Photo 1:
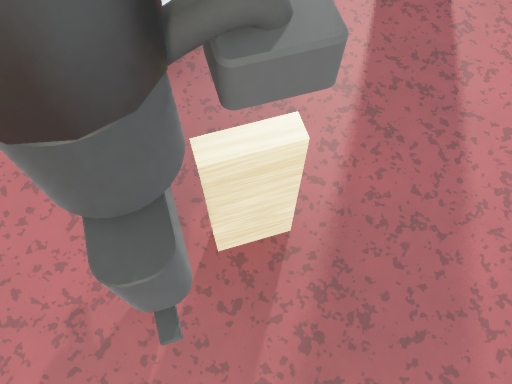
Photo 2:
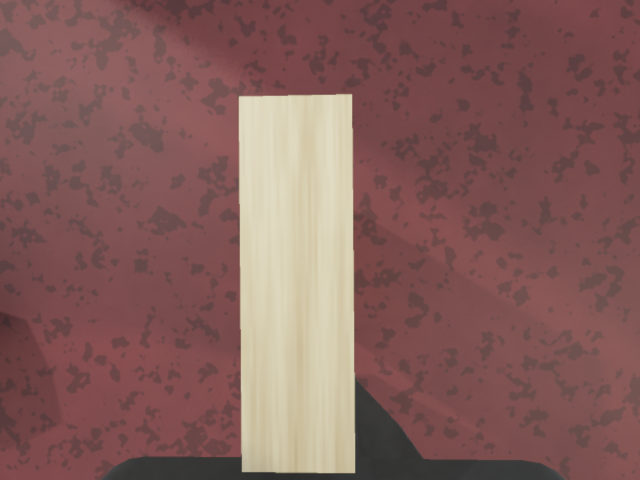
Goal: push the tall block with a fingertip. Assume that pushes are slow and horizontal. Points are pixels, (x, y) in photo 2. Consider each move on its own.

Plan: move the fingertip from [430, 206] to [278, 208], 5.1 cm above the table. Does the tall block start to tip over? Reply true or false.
true

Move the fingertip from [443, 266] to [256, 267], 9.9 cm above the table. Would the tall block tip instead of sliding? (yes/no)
yes
